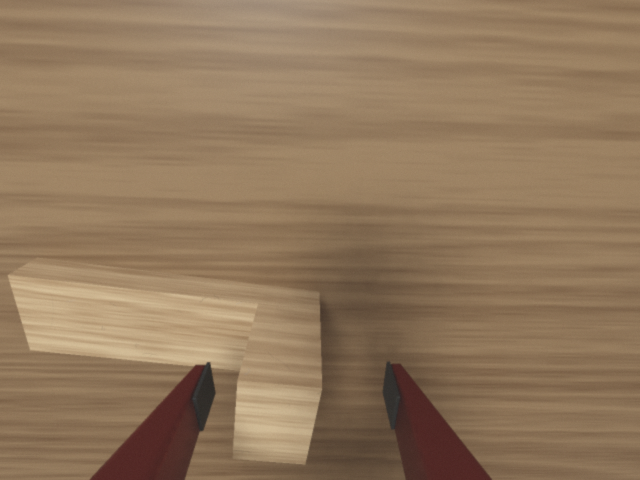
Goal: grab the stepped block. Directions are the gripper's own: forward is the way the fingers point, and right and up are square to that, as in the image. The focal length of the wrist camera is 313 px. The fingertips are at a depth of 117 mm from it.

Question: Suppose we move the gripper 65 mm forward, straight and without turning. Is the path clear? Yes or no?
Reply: No

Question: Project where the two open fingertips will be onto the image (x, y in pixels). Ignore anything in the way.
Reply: (247, 282) and (360, 282)

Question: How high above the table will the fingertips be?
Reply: -12 mm

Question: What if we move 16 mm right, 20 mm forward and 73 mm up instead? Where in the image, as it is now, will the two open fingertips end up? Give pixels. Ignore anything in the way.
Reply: (251, 168) and (440, 170)

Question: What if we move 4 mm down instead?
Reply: (214, 385) and (383, 384)

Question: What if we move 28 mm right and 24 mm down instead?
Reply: (290, 420) and (445, 419)

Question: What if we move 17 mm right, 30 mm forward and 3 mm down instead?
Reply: (269, 328) and (406, 327)

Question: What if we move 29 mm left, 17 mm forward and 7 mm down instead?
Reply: (159, 357) and (309, 356)

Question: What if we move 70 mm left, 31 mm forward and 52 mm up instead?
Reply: (38, 216) and (204, 217)

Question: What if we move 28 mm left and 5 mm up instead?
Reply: (133, 367) and (309, 366)
